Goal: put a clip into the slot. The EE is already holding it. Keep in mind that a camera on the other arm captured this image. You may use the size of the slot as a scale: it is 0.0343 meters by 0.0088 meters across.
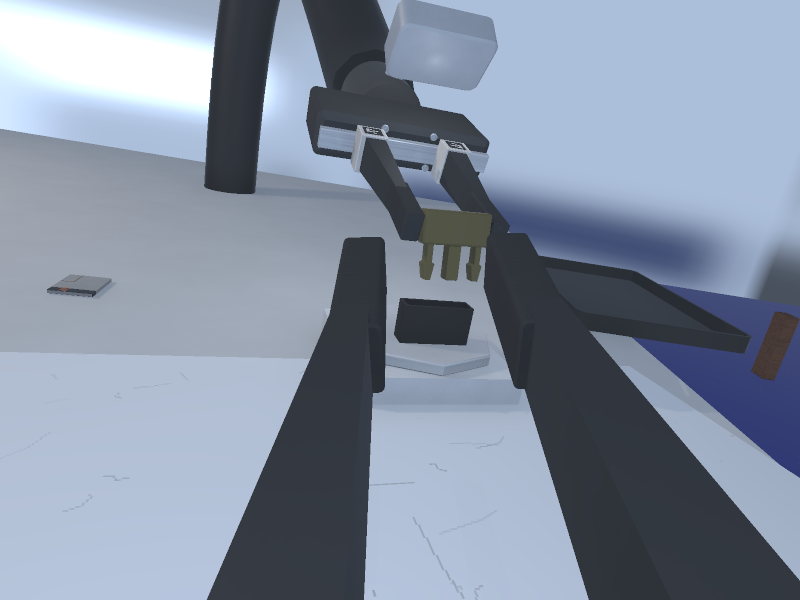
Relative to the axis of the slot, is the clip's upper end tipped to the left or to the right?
left
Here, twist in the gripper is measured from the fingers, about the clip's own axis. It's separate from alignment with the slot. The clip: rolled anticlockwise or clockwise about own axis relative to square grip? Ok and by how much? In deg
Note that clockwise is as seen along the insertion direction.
0.1° clockwise
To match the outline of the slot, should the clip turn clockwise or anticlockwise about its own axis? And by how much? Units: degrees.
0.0°
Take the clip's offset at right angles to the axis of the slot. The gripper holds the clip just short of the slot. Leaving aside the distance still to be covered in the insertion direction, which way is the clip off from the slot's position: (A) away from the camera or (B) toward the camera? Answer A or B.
A
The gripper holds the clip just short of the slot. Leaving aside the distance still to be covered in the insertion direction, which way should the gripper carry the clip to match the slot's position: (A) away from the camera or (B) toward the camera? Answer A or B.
B
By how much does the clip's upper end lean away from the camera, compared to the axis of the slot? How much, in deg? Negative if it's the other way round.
4.6
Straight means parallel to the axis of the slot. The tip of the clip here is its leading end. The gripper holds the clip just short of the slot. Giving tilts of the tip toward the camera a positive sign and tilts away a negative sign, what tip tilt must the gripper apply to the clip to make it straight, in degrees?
-4.6°
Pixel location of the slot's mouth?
[437, 303]
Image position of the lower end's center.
[448, 279]
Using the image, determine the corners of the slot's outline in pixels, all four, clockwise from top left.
[403, 298], [464, 302], [470, 308], [408, 304]
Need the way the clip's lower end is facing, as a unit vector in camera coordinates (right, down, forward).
[-0.09, 0.97, 0.21]
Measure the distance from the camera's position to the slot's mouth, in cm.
26.4 cm
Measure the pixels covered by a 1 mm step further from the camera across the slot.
0.6
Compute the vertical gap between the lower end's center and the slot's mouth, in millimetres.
11.7
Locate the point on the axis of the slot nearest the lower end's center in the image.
[441, 282]
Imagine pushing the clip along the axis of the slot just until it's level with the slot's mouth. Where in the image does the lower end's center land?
[444, 300]
